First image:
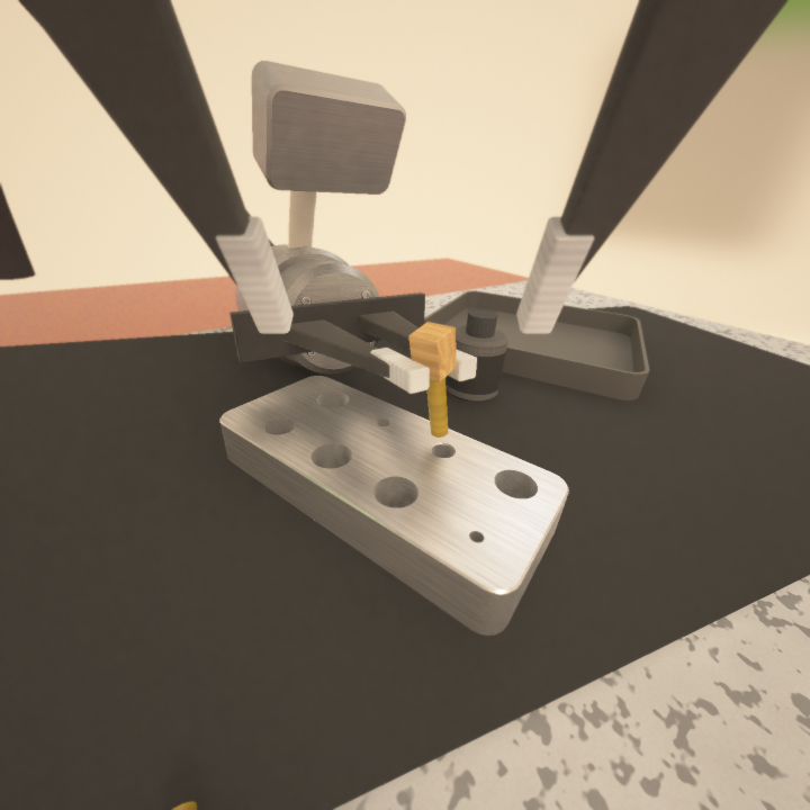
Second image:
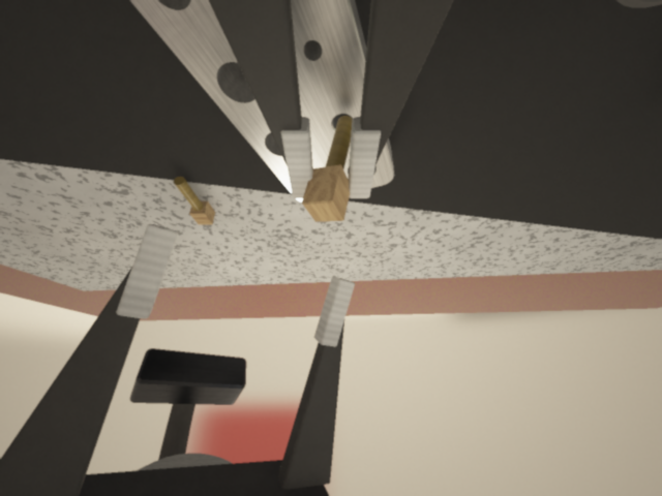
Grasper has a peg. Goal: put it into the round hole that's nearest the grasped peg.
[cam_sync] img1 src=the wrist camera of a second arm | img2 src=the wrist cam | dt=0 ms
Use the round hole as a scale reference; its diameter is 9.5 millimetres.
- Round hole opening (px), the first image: [442, 450]
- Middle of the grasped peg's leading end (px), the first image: [439, 431]
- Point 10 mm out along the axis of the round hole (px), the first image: [445, 430]
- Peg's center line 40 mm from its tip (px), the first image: [433, 347]
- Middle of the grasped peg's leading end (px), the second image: [346, 123]
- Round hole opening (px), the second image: [342, 123]
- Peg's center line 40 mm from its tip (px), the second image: [326, 198]
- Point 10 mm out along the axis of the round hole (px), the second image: [343, 139]
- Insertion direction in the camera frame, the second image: [0.00, -0.89, 0.45]
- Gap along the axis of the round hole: 6 mm
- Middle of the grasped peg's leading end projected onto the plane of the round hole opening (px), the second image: [345, 114]
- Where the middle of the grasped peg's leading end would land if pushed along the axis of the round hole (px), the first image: [438, 443]
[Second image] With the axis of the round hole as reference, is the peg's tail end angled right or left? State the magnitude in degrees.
Left, 12°
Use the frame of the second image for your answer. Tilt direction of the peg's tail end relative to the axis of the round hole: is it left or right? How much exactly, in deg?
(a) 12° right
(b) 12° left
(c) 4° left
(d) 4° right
b
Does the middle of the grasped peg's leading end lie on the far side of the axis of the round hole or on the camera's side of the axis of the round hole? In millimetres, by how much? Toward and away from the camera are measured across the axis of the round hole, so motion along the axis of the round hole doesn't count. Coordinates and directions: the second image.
Camera's side, 5 mm
